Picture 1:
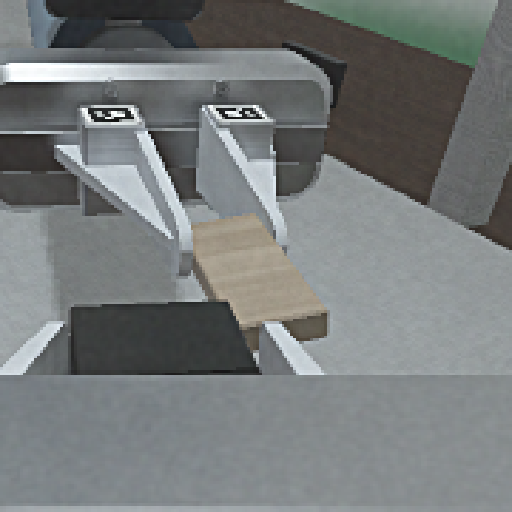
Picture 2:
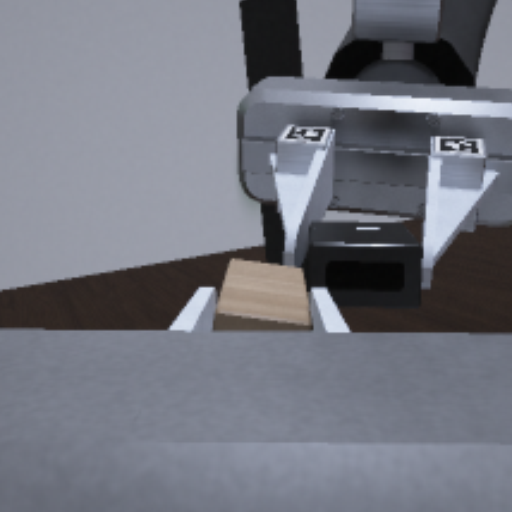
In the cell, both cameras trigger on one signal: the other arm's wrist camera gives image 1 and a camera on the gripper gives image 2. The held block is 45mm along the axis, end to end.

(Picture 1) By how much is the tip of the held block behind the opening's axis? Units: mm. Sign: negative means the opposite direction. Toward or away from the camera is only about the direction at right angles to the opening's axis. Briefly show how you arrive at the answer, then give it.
Picture 1: tip at [282, 333], opening at [149, 341]
Picture 2: tip at [265, 275], opening at [364, 276]
Let g be the gap along the axis, d the offset away from picture 1's camera, and s the offset to the right in picture 1
s ≈ 23.7 mm
In picture 1 it looks -5.0 mm out along the axis: 0.57 g - 0.81 d + 0.12 s = -5.0
In picture 2 it looks -8.1 mm out along the axis: 0.26 g + 0.71 d - 0.65 s = -8.1
Solving: g = 0.6 mm, d = 10.1 mm
Answer: 10.1
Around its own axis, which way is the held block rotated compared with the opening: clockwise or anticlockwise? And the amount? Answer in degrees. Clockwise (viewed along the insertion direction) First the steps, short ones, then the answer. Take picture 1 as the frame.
Across its tip, its midline runs from [237, 342] to [326, 324]
Matched to the opening, that would run from [237, 337] to [326, 330]
So it's rolled about 7° clockwise
Answer: Clockwise, 7°
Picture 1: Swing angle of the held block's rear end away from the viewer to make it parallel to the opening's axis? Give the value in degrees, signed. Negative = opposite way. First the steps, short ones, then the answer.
Tip at [282, 333]
30 mm back along its center line: [236, 260]
If it were straight, that would be at [243, 260]
The difference has a component of 2.7 px toward the viewer
At about 3.82 px/mm, that's 2.7 / 3.82 = 0.7 mm
Its rear end leans asin(0.7 / 30) = 1° that way, so its tip points away from the viewer
Answer: 1
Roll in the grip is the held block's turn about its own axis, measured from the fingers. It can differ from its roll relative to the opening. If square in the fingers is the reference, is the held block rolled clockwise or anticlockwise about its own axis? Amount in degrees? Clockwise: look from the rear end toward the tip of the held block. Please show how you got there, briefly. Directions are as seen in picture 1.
Across its tip, its midline runs from [237, 342] to [326, 324]
Square in the fingers, that would run from [237, 337] to [326, 330]
So it's rolled about 7° clockwise
Answer: Clockwise, 7°
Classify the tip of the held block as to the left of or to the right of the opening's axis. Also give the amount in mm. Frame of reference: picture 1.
Right, 23.7 mm
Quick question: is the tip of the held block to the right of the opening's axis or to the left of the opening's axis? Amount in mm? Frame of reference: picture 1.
Right, 23.7 mm
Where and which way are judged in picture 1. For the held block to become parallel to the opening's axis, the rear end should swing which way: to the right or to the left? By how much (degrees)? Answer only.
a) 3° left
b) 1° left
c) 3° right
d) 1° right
c
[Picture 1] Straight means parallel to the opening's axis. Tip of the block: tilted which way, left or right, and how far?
3° to the right
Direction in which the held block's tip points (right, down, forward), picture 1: [0.22, 0.46, -0.86]
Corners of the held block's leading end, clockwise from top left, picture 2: [231, 260], [301, 269], [297, 290], [229, 281]
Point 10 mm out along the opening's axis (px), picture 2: [368, 286]
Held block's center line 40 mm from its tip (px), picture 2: [262, 324]
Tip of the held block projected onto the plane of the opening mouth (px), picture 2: [265, 274]
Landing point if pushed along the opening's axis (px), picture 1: [283, 335]
